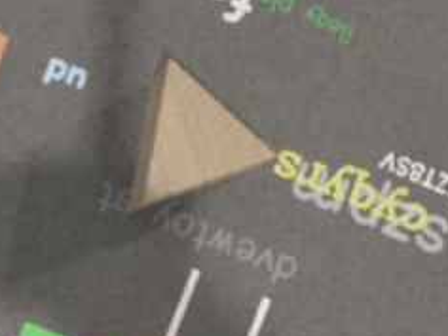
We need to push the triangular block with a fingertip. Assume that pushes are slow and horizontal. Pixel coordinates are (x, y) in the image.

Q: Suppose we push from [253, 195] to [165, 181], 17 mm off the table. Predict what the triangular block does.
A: It slides, and turns clockwise by about 20° (seen from above).
